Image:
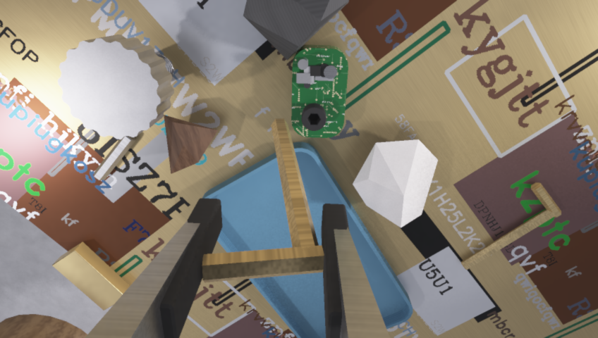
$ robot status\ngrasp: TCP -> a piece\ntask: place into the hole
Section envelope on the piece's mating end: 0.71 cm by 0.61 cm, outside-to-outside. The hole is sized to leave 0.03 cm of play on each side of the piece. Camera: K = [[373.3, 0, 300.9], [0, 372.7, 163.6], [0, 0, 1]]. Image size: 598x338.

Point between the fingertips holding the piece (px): (271, 215)
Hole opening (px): (313, 119)
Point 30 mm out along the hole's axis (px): (314, 136)
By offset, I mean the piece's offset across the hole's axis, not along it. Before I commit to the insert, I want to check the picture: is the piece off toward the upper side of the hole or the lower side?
It's off toward the upper side in the picture.
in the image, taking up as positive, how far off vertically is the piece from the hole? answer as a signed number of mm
+16 mm
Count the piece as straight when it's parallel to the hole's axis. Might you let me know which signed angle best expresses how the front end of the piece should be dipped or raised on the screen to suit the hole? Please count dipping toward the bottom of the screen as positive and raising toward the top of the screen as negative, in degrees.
+10°
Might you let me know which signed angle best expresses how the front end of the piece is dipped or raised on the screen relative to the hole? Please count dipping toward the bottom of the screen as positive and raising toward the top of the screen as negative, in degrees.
-10°
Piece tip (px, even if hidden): (279, 124)
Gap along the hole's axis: 61 mm
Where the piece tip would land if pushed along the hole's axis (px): (287, 91)
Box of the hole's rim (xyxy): [307, 113, 320, 124]
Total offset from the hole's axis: 22 mm
